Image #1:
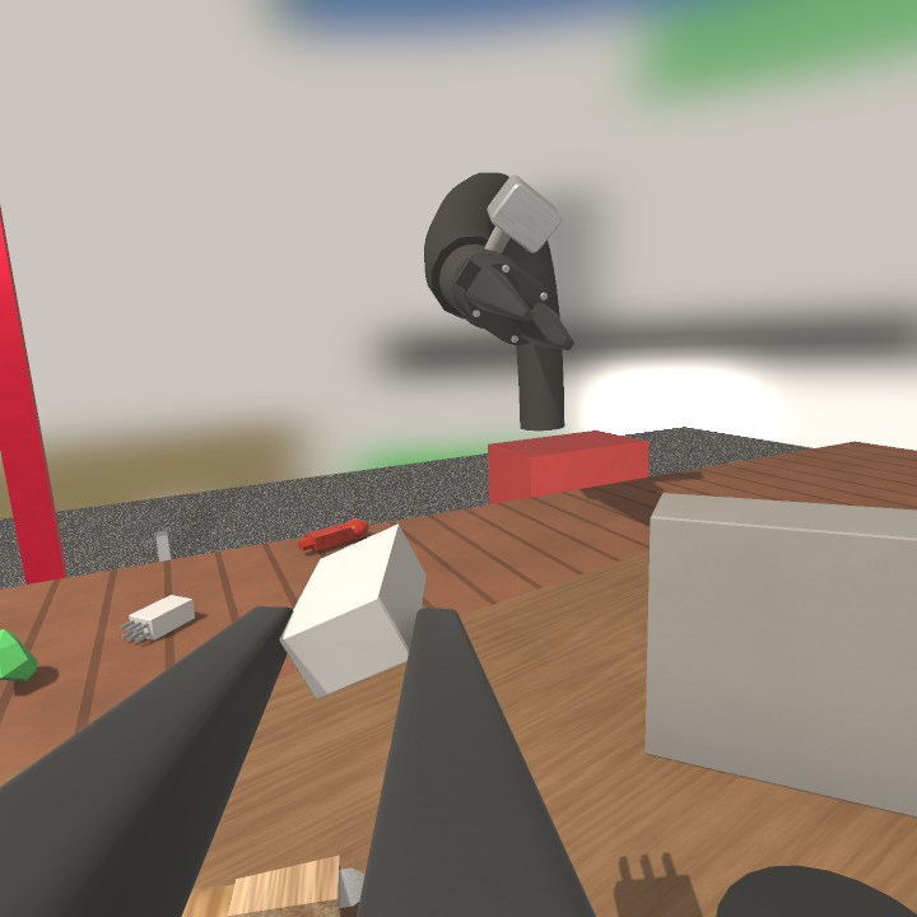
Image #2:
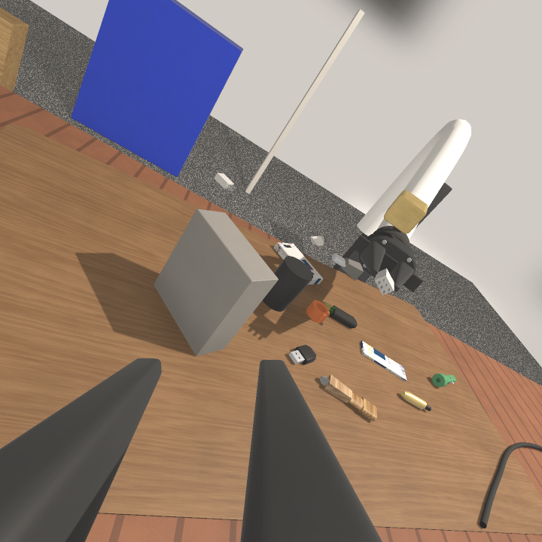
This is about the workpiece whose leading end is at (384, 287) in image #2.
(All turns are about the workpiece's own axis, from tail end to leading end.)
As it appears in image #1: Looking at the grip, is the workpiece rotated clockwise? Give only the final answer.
no

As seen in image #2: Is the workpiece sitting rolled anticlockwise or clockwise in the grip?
clockwise

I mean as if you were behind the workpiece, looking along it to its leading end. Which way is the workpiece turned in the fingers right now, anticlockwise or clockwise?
anticlockwise

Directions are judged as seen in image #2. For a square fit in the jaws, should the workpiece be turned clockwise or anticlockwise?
anticlockwise
